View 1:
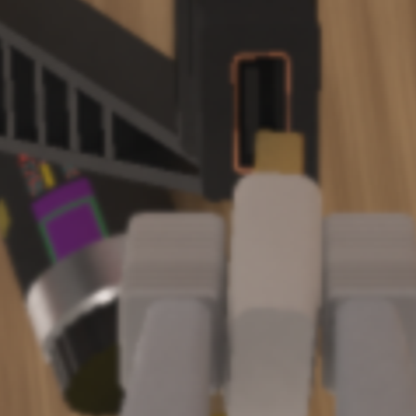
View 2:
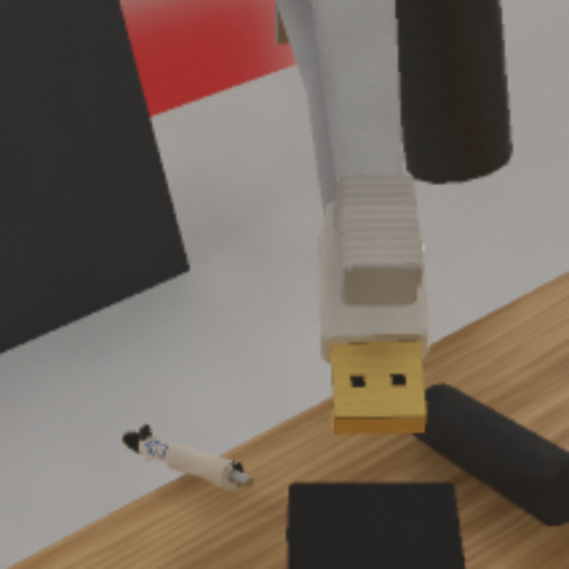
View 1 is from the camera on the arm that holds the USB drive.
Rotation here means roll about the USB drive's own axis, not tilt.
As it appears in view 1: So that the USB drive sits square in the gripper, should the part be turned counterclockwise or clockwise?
counterclockwise
